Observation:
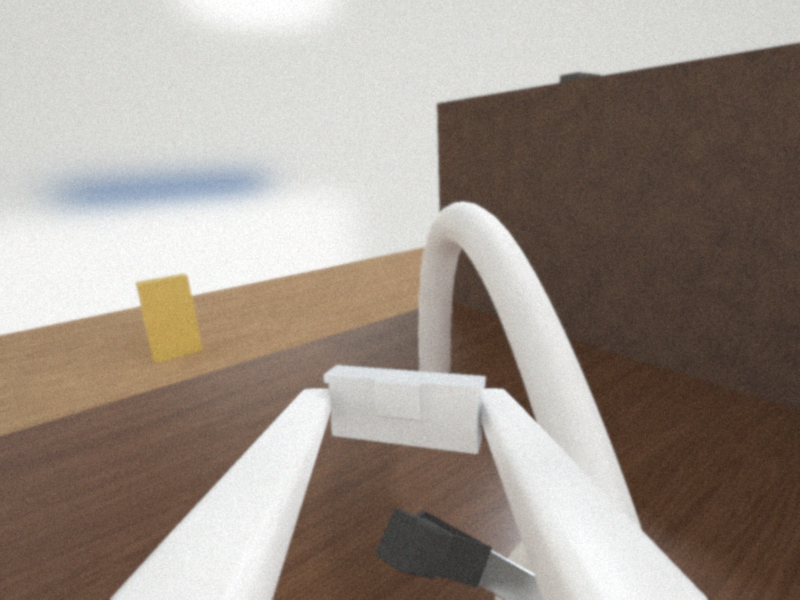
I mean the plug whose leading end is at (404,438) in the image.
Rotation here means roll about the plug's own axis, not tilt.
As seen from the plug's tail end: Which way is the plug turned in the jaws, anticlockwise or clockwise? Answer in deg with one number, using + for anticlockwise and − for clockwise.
-18
